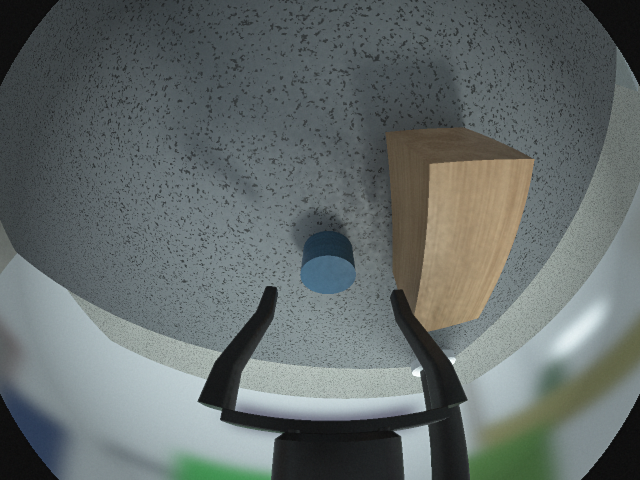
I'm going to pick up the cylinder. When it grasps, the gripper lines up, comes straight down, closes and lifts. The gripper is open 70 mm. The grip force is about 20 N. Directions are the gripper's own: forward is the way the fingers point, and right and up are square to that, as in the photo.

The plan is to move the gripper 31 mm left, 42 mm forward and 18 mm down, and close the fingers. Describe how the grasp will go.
A finger hits the cylinder on the way in.

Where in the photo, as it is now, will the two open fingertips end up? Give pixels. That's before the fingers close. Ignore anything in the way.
(251, 263) and (337, 267)

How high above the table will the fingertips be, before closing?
16 mm

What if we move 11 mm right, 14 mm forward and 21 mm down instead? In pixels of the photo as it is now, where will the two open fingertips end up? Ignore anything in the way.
(299, 295) and (394, 297)

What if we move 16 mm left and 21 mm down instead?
(258, 308) and (361, 313)
